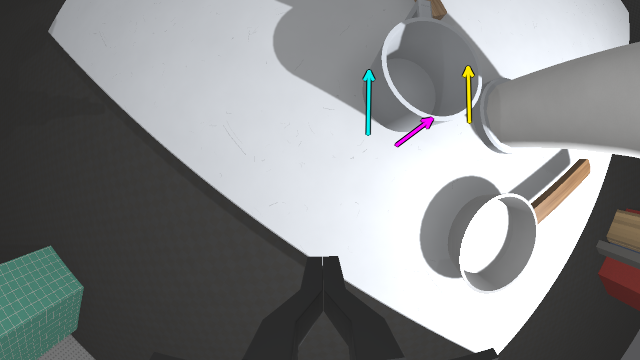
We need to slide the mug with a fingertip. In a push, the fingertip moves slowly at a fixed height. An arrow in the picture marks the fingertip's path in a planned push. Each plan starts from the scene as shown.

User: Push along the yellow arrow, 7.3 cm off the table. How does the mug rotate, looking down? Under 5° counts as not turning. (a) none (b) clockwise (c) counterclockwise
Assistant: c

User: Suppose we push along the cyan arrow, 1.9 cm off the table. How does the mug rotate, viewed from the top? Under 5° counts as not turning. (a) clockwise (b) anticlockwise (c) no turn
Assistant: a
